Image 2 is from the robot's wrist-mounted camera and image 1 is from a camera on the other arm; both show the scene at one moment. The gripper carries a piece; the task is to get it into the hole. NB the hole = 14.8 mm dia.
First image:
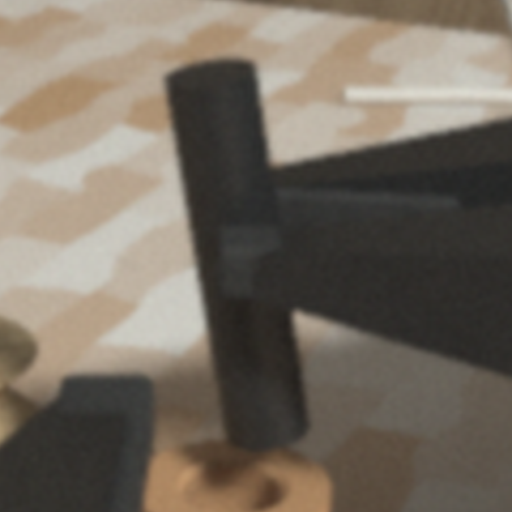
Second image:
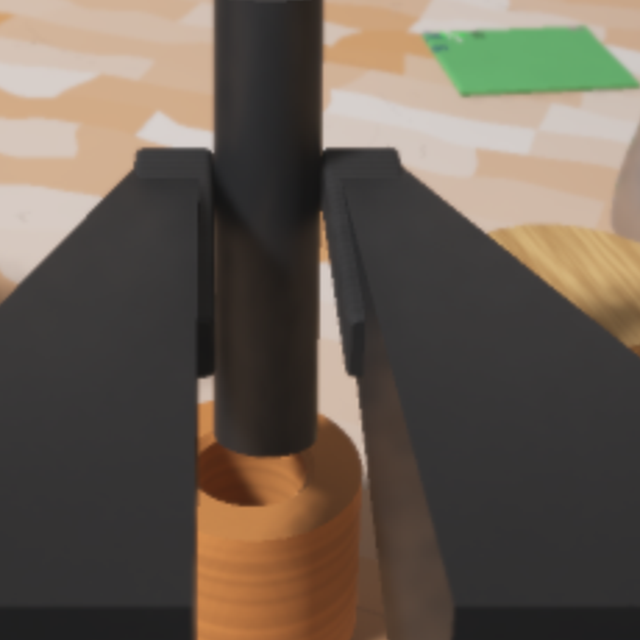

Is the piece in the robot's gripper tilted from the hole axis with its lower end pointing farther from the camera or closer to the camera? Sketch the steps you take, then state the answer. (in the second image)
Lower end at [265, 432]
50 mm back along its center line: [268, 40]
If it were straight, that would be at [270, 62]
The difference has a component of 28.0 px farther from the camera
At about 3.26 px/mm, that's 28.0 / 3.26 = 8.6 mm
Its upper end leans asin(8.6 / 50) = 10° that way, so its lower end points closer to the camera
Answer: Closer
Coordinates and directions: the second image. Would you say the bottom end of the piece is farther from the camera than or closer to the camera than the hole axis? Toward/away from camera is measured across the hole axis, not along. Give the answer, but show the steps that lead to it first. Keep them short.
The second image: lower end at [265, 432], hole at [250, 463]
The first image: lower end at [267, 429], hole at [233, 485]
Let g be the gap along the axis, d the offset away from the second image's camera, and s the offset to the right in the second image
s ≈ 1.9 mm
In the second image it looks 3.8 mm out along the axis: 0.79 g + 0.62 d = 3.8
In the first image it looks 4.8 mm across the axis (right is positive): -1.0 d - 0.02 s = 4.8
Solving: g = 8.6 mm, d = -4.8 mm
Answer: Closer
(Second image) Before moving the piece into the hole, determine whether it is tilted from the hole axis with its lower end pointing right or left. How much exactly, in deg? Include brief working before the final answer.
Lower end at [265, 432]
50 mm back along its center line: [268, 40]
If it were straight, that would be at [270, 62]
The difference has a component of 1.8 px left
At about 8.68 px/mm, that's 1.8 / 8.68 = 0.2 mm
Its upper end leans asin(0.2 / 50) = 0° that way
Answer: 0°
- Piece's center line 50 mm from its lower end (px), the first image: [216, 113]
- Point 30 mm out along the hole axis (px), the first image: [238, 302]
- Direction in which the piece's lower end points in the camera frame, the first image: [0.13, 0.92, 0.38]
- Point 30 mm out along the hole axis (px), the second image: [252, 262]
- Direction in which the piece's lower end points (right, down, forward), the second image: [0.00, 0.98, 0.20]
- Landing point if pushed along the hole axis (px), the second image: [264, 488]
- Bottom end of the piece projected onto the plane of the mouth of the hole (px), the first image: [265, 479]
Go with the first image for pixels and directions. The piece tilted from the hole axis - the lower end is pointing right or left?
Right
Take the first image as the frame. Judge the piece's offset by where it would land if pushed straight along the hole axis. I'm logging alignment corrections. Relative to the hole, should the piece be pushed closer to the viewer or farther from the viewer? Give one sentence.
It should be pushed closer to the viewer.
